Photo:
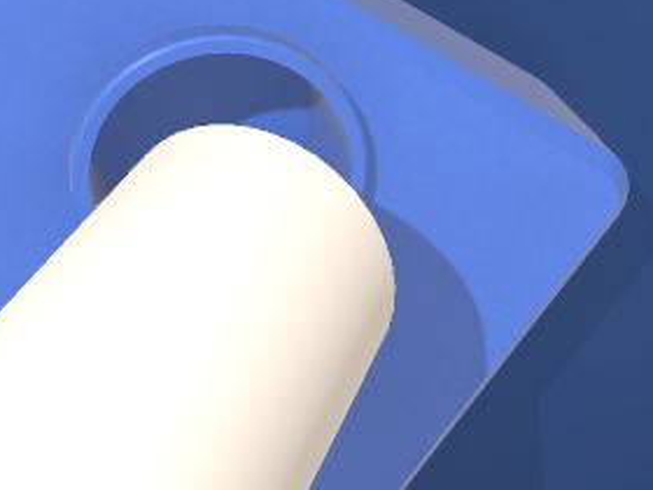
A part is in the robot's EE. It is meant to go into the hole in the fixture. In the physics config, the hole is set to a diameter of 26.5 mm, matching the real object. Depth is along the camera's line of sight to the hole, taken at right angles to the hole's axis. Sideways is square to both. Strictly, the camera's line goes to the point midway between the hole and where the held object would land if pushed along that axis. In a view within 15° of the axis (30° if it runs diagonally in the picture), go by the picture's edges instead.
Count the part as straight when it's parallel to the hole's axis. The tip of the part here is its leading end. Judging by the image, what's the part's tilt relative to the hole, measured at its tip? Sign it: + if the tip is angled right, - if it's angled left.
30°
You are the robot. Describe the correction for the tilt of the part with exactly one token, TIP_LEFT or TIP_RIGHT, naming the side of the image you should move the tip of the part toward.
TIP_LEFT
